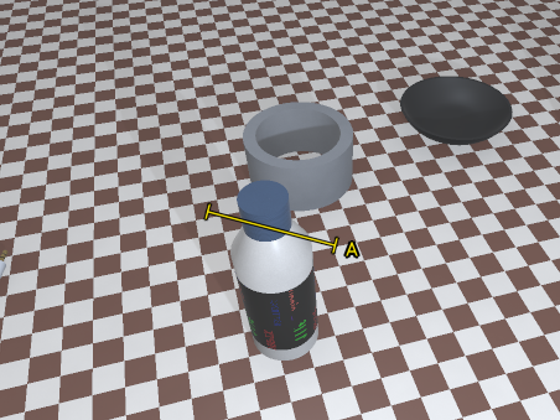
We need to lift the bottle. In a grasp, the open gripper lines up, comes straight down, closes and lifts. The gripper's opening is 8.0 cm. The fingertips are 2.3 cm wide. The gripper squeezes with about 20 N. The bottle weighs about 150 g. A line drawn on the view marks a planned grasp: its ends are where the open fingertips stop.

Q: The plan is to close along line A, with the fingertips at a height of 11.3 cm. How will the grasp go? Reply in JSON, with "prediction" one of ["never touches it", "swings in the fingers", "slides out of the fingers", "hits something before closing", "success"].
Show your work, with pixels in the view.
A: Open fingertips: (207, 211) and (335, 245)
Way in: clear.
The fingers overlap it by 2.2 cm from their tips.
Width at the pads: 2.7 cm
Once gripped, the pads press on it head-on.
Weight: about 150 g
Center of mass: (277, 285), 0.1 cm horizontally from the middle of where it's gripped
The pads can hold that.
Answer: {"prediction": "success"}
